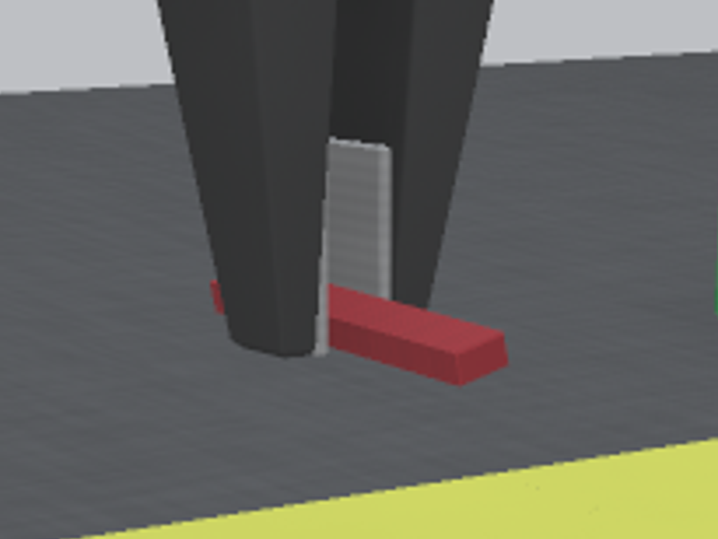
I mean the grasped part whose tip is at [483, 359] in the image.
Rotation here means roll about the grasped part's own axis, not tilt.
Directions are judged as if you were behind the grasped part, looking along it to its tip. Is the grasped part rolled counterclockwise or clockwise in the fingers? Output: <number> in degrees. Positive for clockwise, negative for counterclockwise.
14.4
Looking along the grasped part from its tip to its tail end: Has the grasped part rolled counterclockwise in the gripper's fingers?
yes
